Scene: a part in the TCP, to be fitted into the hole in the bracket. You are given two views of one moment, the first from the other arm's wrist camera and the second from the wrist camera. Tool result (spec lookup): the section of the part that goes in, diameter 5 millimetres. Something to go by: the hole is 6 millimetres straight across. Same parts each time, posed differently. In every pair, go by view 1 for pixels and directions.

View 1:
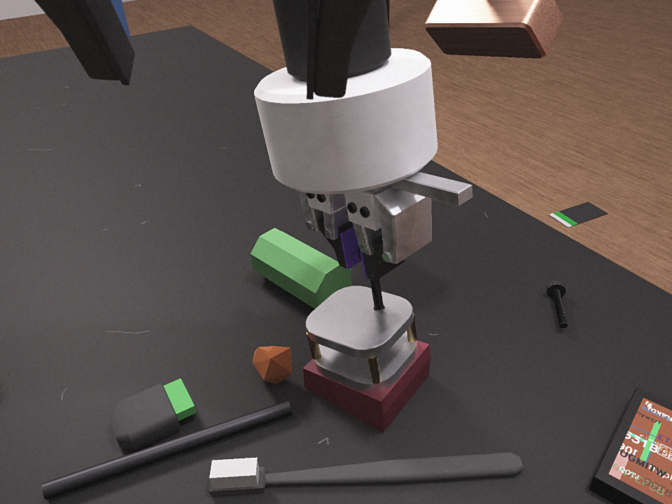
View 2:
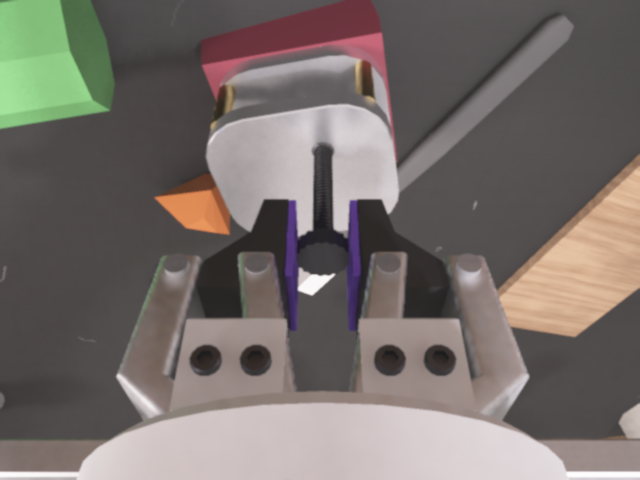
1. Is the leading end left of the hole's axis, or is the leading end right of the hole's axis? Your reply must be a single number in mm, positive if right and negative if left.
0.0
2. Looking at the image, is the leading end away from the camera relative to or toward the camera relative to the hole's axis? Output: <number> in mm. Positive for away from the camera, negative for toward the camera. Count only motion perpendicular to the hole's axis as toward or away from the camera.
0.0
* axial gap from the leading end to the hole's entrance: 0.2 mm

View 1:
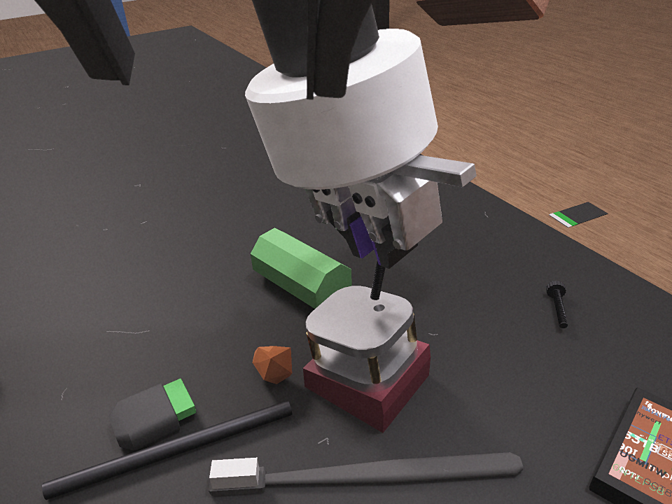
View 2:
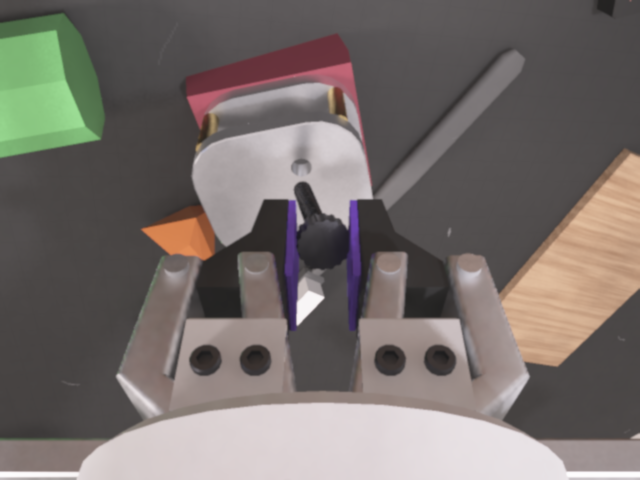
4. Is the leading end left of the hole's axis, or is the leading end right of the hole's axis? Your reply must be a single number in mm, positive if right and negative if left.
-1.5
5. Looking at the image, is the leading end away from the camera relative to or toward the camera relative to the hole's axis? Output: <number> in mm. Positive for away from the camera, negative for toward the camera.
-1.3
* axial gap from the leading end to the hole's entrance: 7.5 mm

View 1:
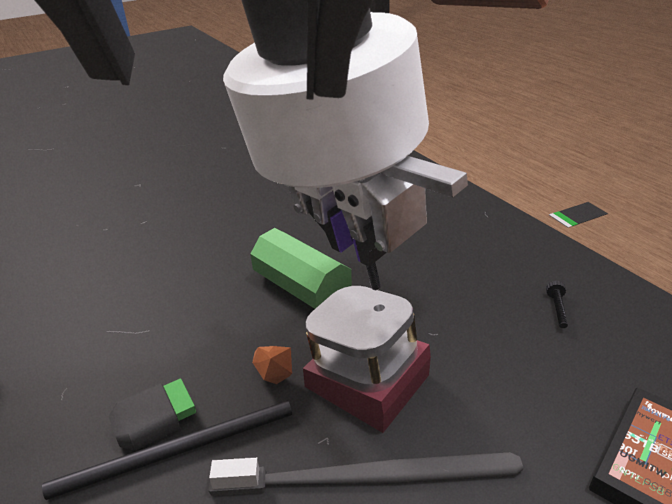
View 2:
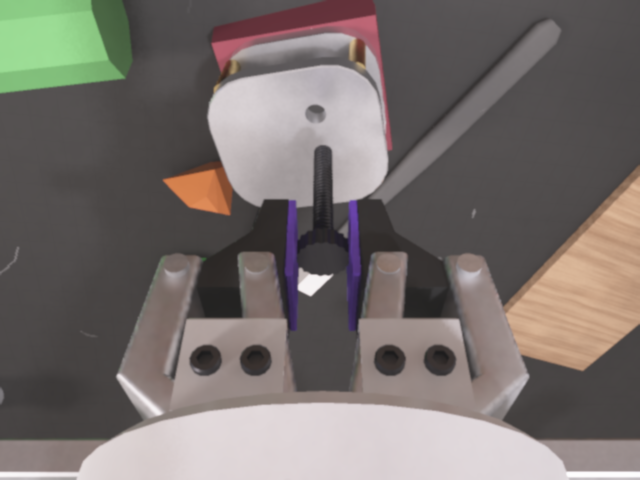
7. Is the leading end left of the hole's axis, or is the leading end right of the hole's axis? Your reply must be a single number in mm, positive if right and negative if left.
0.2
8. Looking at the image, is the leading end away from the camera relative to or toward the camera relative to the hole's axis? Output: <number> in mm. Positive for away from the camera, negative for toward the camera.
-3.7
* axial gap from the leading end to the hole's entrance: 15.6 mm
